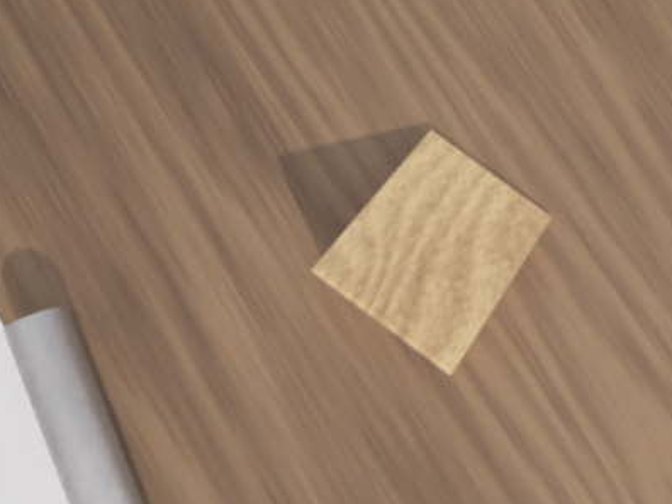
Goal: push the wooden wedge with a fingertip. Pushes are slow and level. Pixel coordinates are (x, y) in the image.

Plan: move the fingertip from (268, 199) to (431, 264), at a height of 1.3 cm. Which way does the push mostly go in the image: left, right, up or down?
right

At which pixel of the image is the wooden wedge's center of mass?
(424, 264)

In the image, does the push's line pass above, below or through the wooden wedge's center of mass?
Through it

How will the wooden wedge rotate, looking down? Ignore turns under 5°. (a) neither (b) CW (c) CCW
a
